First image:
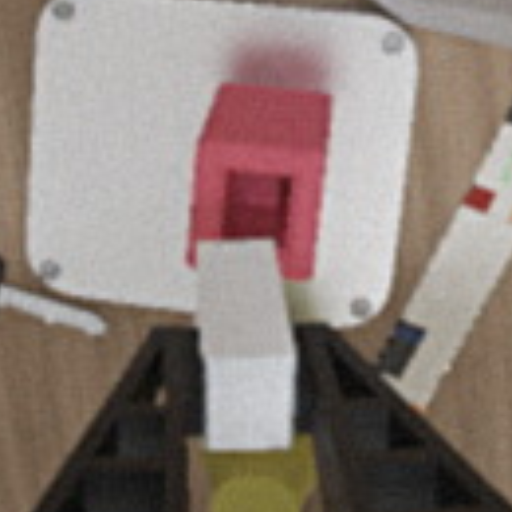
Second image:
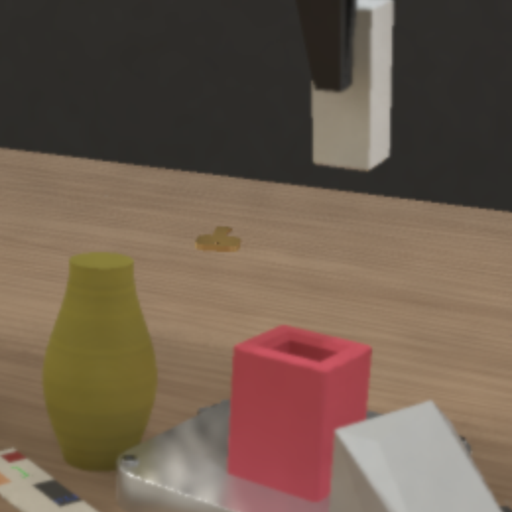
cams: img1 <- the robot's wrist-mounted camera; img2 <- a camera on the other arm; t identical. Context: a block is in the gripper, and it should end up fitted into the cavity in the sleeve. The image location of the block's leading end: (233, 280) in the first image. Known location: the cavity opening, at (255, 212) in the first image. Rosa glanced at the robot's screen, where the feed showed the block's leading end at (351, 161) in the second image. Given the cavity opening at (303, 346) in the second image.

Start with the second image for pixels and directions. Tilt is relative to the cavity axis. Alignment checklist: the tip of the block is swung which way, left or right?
right
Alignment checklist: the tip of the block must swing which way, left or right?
left
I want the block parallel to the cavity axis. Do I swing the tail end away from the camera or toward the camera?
Away
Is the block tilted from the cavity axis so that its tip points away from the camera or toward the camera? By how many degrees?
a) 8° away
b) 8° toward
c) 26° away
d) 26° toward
a
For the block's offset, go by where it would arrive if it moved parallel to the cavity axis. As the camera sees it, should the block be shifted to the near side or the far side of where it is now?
the far side
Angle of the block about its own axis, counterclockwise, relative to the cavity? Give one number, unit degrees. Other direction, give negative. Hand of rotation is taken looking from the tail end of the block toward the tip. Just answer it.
4
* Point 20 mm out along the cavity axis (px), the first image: (244, 258)
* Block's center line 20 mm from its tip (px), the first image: (241, 344)
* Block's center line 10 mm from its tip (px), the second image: (351, 118)
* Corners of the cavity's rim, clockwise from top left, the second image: (264, 345), (290, 333), (342, 346), (317, 359)
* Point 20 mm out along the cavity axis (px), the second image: (308, 267)
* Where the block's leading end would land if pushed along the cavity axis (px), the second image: (336, 354)
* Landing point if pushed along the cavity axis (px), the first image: (261, 166)
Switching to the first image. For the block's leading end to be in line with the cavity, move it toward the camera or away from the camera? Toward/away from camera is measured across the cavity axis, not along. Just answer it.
Away
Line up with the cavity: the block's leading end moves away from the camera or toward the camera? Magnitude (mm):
9 mm away
